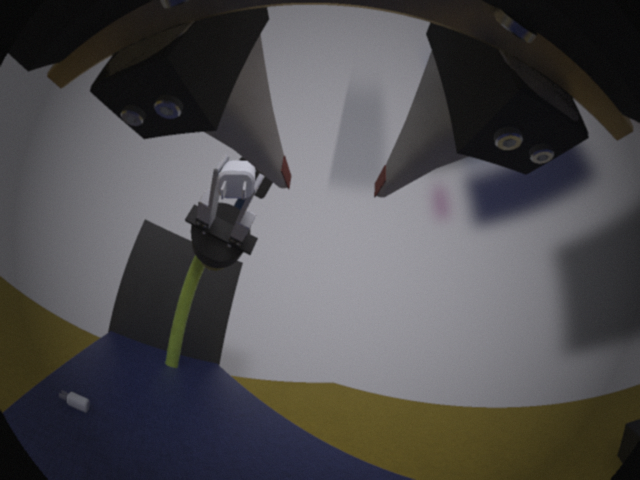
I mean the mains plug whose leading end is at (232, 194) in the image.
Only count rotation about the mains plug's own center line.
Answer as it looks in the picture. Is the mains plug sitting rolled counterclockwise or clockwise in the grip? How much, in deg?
Counterclockwise, 25°
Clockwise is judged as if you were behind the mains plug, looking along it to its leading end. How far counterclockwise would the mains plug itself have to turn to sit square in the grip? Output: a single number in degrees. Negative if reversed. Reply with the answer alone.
25
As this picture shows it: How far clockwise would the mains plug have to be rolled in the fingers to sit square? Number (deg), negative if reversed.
25
